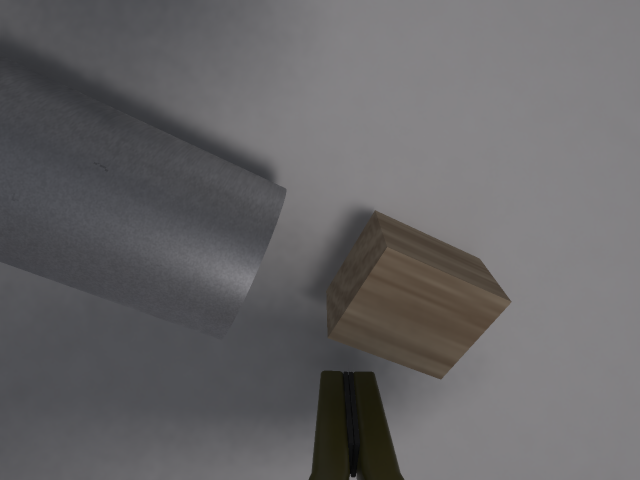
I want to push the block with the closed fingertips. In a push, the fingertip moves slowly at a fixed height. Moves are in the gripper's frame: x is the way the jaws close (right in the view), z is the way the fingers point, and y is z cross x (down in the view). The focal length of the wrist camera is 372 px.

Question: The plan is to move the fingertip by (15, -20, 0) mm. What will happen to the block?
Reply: It slides, and turns counterclockwise by about 25° (seen from above).
